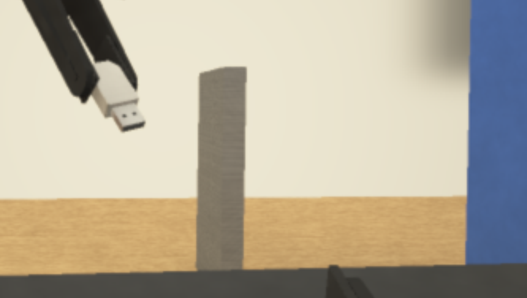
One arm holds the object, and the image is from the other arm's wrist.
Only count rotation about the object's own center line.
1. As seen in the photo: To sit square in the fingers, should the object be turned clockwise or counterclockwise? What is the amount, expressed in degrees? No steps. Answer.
16.5 deg clockwise
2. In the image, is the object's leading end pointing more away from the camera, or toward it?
Toward
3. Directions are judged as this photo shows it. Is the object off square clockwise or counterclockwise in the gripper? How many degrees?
16.5 deg counterclockwise
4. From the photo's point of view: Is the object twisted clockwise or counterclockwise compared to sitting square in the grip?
Counterclockwise
